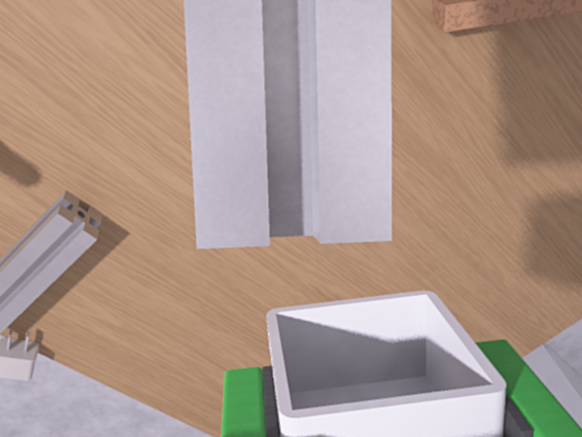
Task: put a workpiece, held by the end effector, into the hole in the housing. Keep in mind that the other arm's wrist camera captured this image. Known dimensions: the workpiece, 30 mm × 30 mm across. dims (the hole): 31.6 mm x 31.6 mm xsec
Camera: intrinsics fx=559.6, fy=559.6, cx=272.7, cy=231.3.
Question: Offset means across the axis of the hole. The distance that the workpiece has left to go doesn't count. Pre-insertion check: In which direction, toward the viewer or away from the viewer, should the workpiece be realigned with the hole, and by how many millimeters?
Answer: Toward the viewer, 5.7 mm

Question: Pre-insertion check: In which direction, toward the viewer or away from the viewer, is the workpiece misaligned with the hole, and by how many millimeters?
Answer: Away from the viewer, 5.7 mm

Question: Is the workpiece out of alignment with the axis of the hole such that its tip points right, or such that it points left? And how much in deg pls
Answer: 3 degrees left

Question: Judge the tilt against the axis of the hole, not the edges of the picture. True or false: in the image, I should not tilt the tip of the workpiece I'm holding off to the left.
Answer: True

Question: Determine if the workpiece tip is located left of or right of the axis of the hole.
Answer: left

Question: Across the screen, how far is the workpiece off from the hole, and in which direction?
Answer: 13.4 mm to the left

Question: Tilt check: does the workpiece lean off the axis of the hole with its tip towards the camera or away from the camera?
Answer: towards

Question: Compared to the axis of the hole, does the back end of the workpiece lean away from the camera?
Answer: yes

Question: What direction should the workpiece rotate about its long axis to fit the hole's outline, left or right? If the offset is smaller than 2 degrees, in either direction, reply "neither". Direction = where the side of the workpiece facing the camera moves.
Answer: neither
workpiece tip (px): x=286, y=231
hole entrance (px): x=369, y=343
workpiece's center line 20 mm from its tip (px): x=283, y=117
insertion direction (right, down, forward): [0.09, 0.93, 0.34]
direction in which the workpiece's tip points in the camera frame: [0.03, 0.99, 0.14]

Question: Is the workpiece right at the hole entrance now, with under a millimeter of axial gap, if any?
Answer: no
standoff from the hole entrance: 20.6 mm
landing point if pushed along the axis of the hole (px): x=295, y=331
